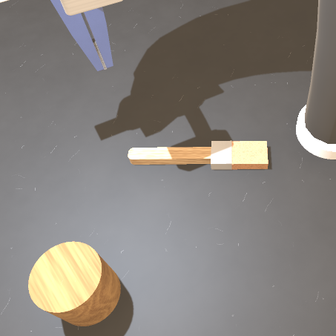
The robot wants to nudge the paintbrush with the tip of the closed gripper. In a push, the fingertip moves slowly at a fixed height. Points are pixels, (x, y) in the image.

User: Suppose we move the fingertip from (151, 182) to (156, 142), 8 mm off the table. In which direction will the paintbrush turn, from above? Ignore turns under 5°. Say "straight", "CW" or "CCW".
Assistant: CW
